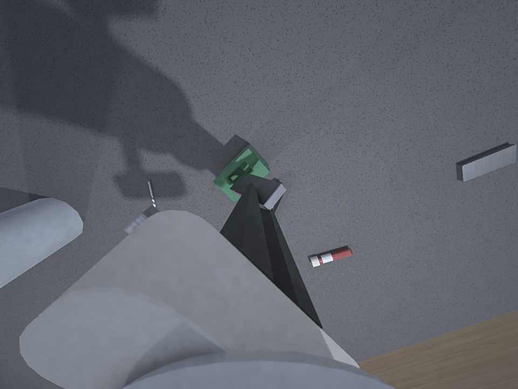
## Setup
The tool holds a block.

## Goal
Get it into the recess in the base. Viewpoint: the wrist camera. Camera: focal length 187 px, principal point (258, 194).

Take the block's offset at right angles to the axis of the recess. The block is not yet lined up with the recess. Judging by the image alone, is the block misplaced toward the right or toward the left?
Toward the right
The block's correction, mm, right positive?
-2.3 mm
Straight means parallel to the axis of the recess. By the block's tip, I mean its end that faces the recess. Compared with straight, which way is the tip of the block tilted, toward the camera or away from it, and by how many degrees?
Away from the camera, 17°
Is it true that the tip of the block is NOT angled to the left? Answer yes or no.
no
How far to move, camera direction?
5.8 mm toward the camera.
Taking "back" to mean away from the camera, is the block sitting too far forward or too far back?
too far back
